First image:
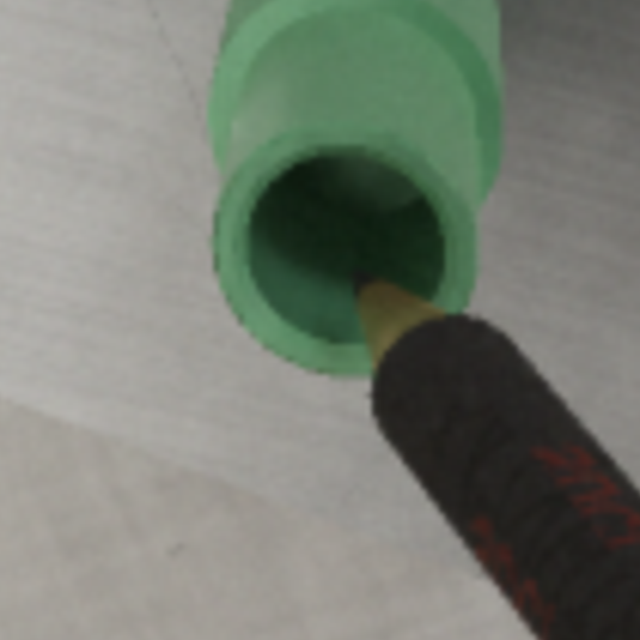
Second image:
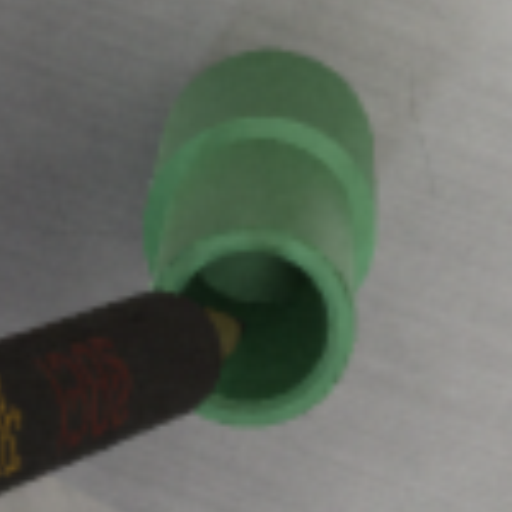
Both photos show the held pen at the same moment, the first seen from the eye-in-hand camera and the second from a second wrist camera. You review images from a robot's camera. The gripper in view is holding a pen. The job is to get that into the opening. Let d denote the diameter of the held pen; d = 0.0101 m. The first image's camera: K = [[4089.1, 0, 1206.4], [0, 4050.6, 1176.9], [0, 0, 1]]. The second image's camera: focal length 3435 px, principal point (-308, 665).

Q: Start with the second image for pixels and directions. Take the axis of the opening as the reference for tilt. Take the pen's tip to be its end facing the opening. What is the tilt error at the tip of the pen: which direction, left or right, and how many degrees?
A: Right, 17°
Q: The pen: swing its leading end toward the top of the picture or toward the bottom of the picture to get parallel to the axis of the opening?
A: up
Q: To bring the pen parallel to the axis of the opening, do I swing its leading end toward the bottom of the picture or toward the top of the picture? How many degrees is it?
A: 7° up
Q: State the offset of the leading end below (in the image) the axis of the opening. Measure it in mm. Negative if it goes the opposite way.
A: -1
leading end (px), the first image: (357, 275)
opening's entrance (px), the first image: (345, 253)
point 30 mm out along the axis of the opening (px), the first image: (334, 387)
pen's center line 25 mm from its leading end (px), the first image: (474, 422)
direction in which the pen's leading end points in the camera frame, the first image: [-0.44, -0.53, 0.73]
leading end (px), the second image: (240, 324)
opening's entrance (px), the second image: (249, 328)
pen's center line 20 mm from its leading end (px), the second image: (159, 355)
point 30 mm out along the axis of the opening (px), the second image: (239, 432)
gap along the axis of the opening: 2 mm
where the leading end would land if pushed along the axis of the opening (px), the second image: (241, 317)
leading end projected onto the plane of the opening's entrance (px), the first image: (358, 266)
